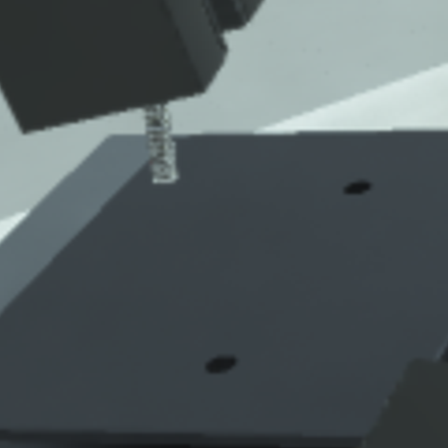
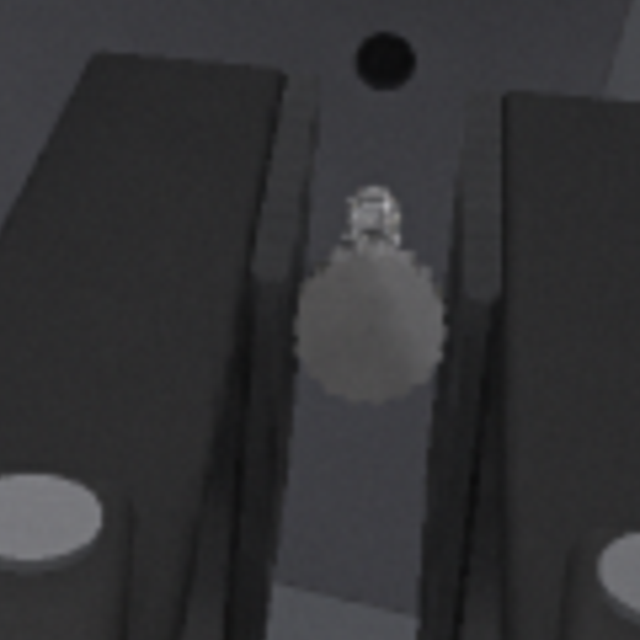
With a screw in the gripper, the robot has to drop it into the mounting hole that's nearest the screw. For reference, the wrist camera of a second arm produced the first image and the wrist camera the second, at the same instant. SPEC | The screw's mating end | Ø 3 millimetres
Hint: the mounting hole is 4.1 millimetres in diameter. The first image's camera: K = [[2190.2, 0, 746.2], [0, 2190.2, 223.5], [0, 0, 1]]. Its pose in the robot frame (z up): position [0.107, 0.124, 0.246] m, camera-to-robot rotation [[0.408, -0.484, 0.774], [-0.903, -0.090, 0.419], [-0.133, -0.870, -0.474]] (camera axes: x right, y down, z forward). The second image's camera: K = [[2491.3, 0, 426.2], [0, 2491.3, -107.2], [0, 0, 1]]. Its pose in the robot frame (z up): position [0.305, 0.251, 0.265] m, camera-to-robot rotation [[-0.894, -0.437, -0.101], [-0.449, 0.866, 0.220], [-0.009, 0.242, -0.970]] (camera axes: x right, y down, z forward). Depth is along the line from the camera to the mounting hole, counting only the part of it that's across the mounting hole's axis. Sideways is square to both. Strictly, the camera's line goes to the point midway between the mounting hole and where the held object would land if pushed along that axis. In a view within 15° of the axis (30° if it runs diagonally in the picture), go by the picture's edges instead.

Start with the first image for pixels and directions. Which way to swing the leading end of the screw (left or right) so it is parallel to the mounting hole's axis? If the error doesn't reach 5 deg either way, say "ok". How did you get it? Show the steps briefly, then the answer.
Leading end at (165, 178)
10 mm back along its center line: (155, 104)
If it were straight, that would be at (143, 104)
The difference has a component of 11.1 px right
At about 8.68 px/mm, that's 11.1 / 8.68 = 1.3 mm
Its back end leans asin(1.3 / 10) = 7° that way, so its leading end points left
So: right
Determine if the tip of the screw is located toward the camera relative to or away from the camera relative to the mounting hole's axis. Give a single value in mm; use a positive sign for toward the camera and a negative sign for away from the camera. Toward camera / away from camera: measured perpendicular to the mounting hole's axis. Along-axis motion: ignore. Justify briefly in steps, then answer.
The first image: leading end at (165, 178), mounting hole at (221, 364)
The second image: leading end at (373, 212), mounting hole at (385, 62)
Let g be the gap along the axis, d the offset away from the first image's camera, and s the offset to the right in the first image
s ≈ -0.1 mm
In the first image it looks 23.4 mm out along the axis: 0.88 g + 0.48 d = 23.4
In the second image it looks 0.0 mm across the axis (right is positive): -0.93 d - 0.38 s = 0.0
Solving: g = 26.6 mm, d = 0.0 mm
So: 0.0
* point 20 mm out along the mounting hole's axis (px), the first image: (180, 227)
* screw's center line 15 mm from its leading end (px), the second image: (371, 281)
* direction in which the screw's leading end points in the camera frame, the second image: [-0.01, -0.10, 0.99]
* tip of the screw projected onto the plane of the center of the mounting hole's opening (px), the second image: (385, 64)
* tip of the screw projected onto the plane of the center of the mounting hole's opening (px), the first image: (219, 364)
